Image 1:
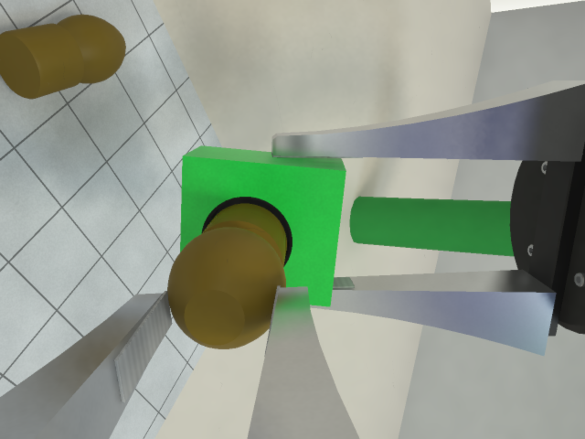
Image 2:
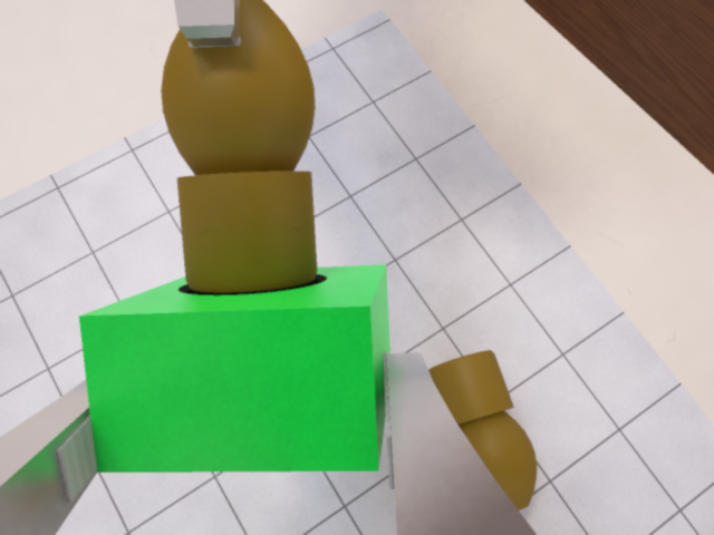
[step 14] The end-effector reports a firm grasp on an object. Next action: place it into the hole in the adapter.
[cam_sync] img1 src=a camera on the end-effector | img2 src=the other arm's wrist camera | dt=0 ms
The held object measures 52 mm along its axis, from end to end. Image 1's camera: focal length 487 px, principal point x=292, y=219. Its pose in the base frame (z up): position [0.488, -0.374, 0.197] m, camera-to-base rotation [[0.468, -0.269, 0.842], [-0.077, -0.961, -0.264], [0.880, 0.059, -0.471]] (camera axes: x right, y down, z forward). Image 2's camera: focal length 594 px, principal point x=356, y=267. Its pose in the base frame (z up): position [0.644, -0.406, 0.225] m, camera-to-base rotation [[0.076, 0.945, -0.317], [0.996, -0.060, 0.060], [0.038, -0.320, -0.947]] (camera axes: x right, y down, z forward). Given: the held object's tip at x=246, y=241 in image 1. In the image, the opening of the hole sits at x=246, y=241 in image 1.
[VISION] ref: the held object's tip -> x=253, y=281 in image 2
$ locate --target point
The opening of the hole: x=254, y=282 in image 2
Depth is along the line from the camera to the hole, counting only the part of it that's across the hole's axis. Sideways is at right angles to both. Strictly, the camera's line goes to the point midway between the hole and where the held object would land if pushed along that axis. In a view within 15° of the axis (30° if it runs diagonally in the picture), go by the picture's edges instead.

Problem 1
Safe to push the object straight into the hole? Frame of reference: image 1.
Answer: Yes. It's lined up and straight, so push it straight in.
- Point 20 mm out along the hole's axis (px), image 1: x=237, y=264
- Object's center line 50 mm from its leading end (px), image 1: x=216, y=314
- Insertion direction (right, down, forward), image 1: [0.04, -0.27, 0.96]
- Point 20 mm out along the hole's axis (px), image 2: x=246, y=179
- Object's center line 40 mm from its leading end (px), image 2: x=237, y=71
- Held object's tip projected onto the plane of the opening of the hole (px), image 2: x=253, y=282
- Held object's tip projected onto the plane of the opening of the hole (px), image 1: x=246, y=241

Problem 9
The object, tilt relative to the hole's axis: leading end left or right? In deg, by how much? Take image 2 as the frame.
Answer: 0°
